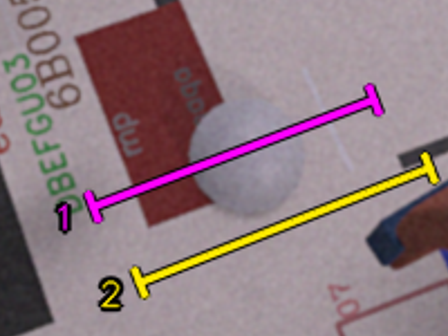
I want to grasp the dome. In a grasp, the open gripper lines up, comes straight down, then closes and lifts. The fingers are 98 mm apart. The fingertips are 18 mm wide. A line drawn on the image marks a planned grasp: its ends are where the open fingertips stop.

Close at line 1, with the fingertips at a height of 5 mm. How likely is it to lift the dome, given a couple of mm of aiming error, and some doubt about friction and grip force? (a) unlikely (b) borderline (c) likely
c
